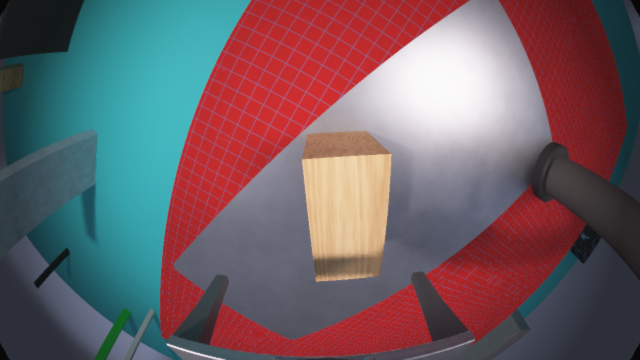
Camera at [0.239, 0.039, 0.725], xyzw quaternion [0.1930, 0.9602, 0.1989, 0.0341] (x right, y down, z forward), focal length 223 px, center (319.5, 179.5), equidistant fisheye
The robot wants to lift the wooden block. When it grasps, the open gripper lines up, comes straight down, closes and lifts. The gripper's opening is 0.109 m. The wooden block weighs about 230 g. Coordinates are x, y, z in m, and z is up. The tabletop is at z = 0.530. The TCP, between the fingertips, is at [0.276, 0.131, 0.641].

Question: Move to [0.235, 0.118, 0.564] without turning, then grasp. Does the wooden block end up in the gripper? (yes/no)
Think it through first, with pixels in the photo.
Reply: Open fingertips: [292, 183] and [422, 181]
Their height above the table: 0.034 m
Way in: clear.
The fingers overlap it by 0.039 m from their tips.
Width at the pads: 0.053 m
Once gripped, the pads press on it about 5° from head-on.
Weight: about 230 g
Center of mass: [343, 203], 0.017 m horizontally from the middle of where it's gripped
The pads can hold that.
Answer: yes

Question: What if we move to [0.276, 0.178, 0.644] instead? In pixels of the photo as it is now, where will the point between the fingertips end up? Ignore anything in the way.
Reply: [346, 323]

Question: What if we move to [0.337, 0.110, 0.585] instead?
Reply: [239, 229]

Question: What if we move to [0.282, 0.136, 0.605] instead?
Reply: [314, 251]

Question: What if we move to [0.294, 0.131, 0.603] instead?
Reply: [295, 248]

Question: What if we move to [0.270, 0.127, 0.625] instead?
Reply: [326, 257]

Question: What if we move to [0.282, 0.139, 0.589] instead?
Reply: [316, 240]

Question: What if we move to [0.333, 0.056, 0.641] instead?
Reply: [164, 207]

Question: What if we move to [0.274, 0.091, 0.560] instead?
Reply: [301, 169]
